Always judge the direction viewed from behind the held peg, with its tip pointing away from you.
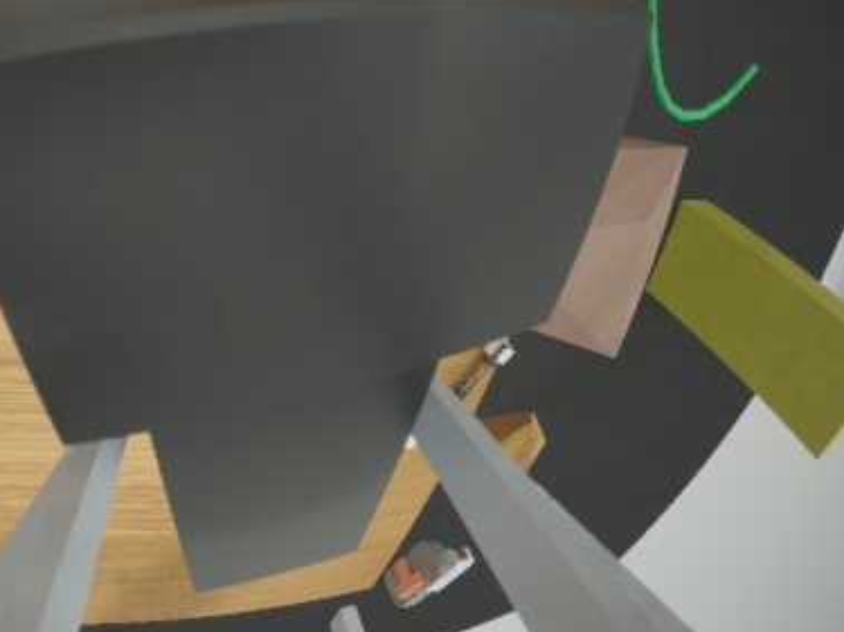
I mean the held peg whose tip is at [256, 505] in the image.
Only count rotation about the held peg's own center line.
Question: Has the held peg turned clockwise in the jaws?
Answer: No
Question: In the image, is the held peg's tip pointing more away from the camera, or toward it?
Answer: Away
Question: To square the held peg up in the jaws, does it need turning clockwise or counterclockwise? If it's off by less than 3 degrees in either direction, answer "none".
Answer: Clockwise
